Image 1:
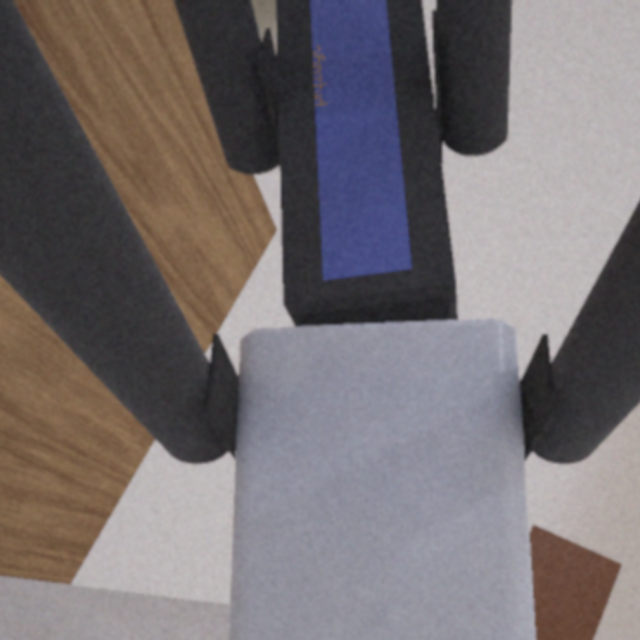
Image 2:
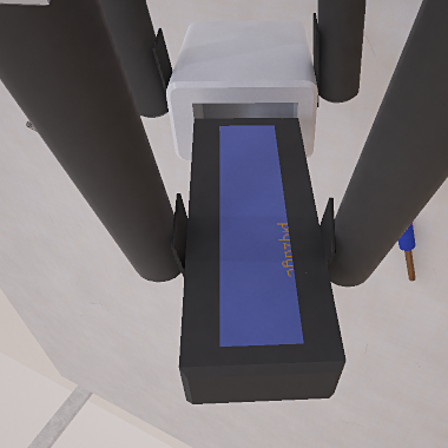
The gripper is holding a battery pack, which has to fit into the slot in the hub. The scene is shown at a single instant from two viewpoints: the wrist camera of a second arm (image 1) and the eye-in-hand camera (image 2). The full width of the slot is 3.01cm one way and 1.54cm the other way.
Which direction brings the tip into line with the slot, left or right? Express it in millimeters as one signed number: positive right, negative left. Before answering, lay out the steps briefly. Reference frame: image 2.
Tip at (246, 136), slot at (245, 127)
Gap along the axis ≈ 5.2 mm
Pushed straight in, it lands at (246, 127)
Its miss has a component of 0.8 px right
Scale that way ≈ 3.39 px/mm
Offset = 0.8 / 3.39 = 0.2 mm
Final answer: -0.2

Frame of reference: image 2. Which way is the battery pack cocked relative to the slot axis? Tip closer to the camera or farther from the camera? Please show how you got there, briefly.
If it were straight, the battery pack would be seen about 30° from end-on
It's seen about 36° from end-on
Its back end leans 36 - 30 = 6° farther from the camera, so its tip points closer to the camera
Final answer: closer
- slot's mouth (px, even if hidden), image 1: (376, 350)
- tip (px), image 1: (374, 320)
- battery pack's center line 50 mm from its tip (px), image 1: (358, 92)
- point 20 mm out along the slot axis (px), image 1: (375, 242)
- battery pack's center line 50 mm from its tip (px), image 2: (255, 274)
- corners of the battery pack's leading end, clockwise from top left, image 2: (199, 119), (292, 119), (289, 151), (202, 152)
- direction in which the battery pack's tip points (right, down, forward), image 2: [-0.06, -0.76, 0.65]
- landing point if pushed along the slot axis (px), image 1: (375, 349)

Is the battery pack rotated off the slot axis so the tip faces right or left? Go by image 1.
right

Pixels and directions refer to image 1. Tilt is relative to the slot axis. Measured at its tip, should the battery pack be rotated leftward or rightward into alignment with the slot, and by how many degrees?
Leftward, 3°
